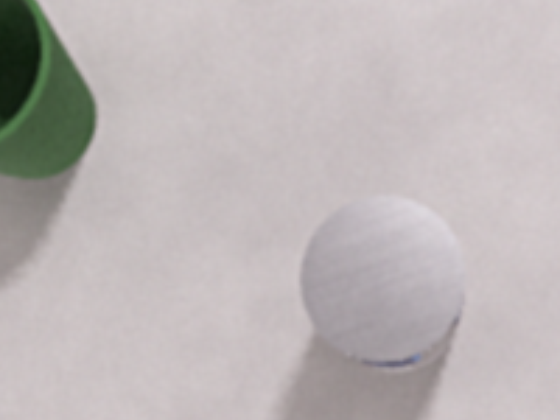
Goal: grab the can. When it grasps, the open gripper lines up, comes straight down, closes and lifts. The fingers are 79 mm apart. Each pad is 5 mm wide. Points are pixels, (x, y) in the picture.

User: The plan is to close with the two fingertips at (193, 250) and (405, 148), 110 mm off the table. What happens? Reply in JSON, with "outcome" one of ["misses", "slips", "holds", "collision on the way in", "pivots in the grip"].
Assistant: {"outcome": "misses"}
